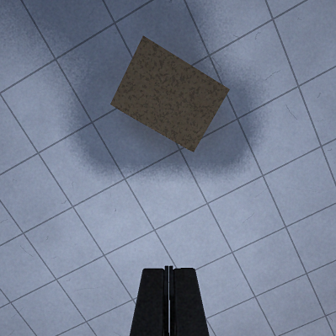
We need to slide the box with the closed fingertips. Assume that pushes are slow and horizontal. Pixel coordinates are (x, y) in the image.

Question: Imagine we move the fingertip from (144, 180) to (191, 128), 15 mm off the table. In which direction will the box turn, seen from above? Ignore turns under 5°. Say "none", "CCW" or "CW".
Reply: CCW
